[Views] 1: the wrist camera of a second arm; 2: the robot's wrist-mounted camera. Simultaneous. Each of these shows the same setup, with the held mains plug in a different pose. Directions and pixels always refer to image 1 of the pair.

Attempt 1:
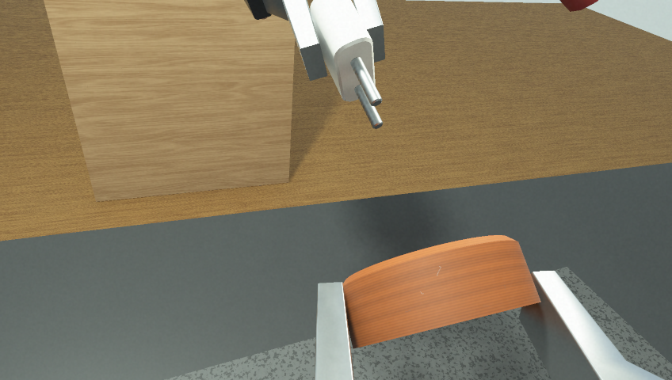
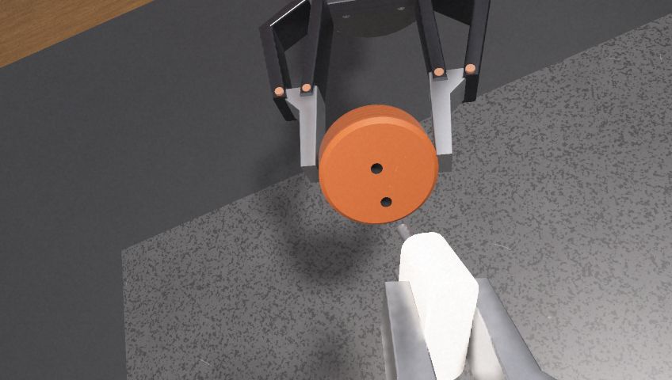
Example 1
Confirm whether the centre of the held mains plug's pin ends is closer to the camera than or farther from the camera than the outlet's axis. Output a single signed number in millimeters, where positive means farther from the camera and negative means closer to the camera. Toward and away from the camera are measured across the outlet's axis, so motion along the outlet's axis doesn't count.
-2.2
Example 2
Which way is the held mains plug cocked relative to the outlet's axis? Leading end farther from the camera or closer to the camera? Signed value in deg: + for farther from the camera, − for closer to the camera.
2
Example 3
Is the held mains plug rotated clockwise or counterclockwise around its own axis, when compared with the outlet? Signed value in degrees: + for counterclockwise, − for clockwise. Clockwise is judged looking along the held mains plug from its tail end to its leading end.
-17
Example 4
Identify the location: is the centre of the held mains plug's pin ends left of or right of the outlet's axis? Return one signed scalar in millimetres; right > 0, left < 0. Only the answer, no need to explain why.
0.8

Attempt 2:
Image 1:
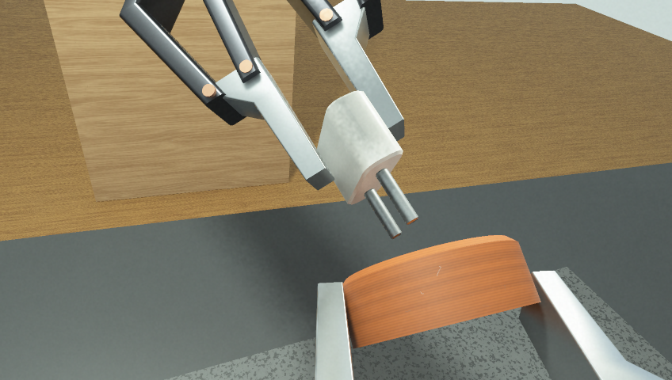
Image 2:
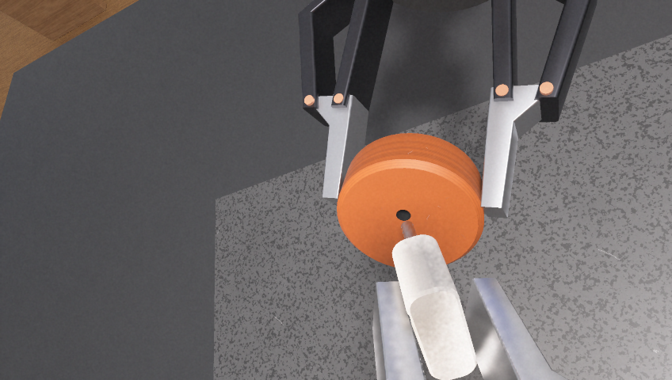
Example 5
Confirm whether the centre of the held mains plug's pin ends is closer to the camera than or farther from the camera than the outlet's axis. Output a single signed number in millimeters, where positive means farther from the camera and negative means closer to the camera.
-5.6
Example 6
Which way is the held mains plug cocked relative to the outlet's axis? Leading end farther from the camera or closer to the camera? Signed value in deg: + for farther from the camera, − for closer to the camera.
8
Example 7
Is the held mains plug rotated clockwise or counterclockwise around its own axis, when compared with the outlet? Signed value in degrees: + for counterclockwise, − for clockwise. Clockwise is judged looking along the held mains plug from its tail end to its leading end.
-3
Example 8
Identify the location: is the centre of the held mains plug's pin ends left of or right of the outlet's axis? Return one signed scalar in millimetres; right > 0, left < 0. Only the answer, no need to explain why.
-1.5

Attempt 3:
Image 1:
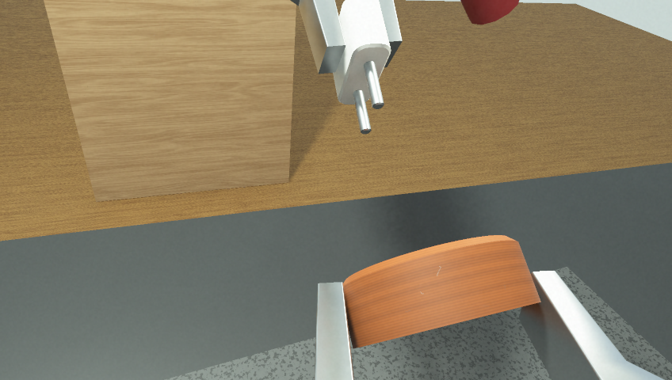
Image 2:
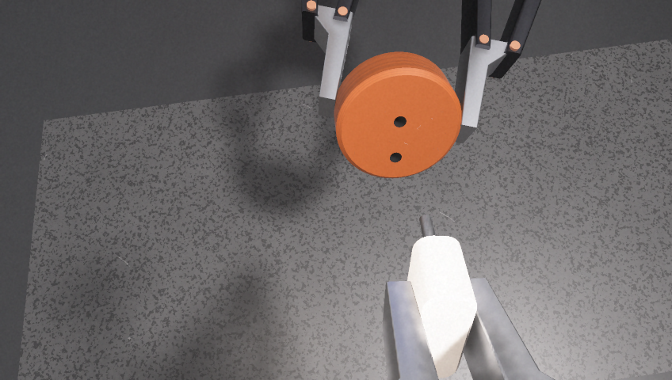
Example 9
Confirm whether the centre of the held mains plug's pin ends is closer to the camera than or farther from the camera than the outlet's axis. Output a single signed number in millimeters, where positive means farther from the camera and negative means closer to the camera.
5.3
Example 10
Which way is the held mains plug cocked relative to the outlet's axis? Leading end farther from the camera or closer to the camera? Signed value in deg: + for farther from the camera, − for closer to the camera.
-2
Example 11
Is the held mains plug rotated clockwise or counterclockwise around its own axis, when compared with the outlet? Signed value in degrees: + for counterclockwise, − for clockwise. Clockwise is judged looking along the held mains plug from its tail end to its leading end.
1
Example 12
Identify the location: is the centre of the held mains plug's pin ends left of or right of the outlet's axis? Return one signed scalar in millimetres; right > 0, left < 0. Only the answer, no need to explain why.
-1.7

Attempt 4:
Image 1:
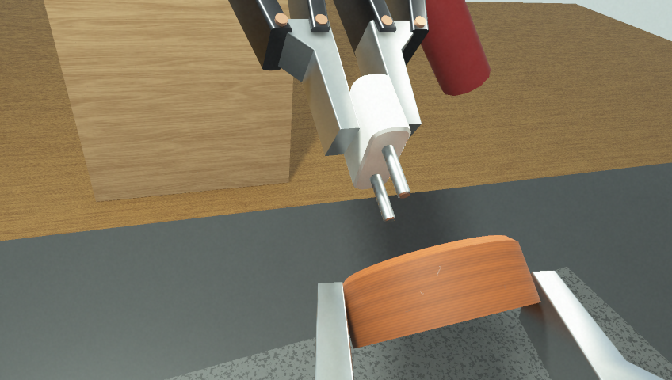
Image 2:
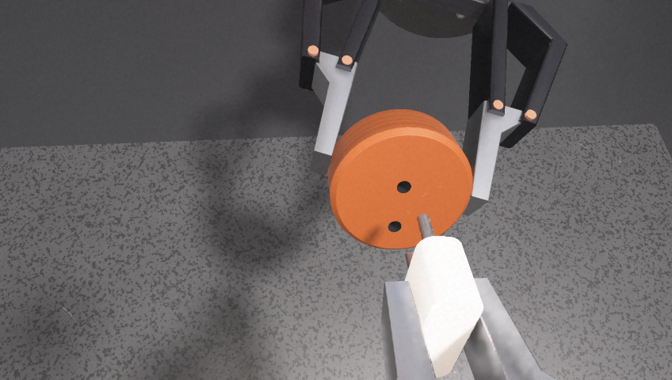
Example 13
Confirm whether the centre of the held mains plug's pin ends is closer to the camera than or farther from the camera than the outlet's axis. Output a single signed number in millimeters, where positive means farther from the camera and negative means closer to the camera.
-1.8
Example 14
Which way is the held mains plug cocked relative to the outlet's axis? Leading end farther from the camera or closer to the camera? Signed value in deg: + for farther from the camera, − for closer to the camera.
-7
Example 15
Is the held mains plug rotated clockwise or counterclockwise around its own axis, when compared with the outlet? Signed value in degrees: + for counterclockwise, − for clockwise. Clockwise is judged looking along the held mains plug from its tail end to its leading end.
1
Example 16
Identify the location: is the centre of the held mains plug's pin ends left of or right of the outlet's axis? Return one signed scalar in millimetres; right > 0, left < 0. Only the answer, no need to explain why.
-2.1
